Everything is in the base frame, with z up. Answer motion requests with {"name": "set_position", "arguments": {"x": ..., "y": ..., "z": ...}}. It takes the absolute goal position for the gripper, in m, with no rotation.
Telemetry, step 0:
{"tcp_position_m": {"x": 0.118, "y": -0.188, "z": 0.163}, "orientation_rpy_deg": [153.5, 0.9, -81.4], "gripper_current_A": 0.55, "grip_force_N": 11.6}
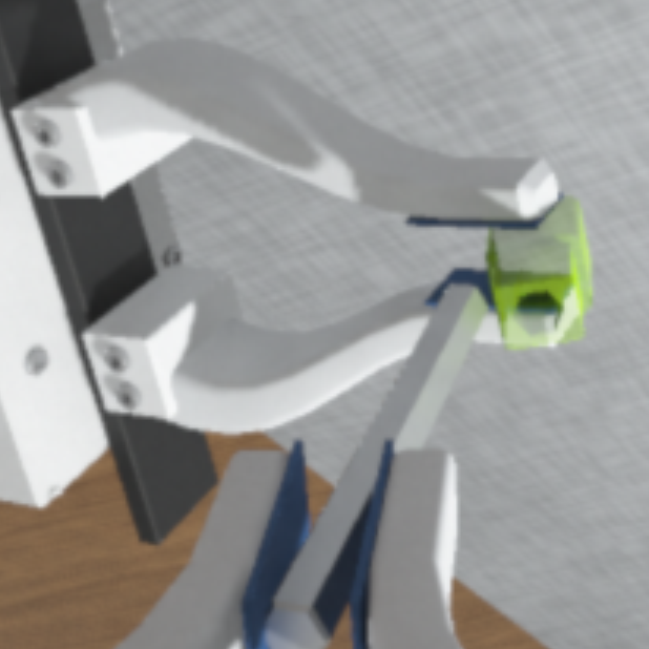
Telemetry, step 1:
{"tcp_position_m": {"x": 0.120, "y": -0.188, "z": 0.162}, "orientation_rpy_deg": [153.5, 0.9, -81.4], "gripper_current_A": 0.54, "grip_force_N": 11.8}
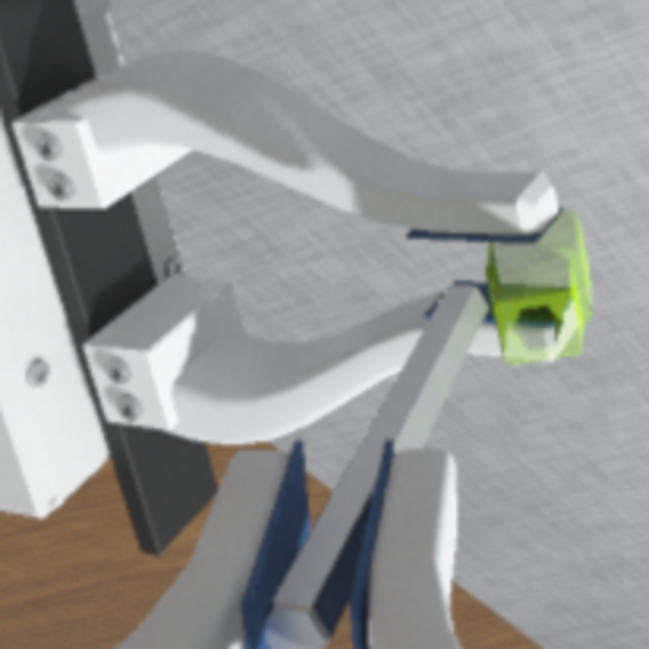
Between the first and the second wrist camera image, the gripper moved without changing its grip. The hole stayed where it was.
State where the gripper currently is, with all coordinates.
{"x": 0.120, "y": -0.188, "z": 0.162}
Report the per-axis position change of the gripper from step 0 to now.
{"x": 0.002, "y": 0.000, "z": -0.001}
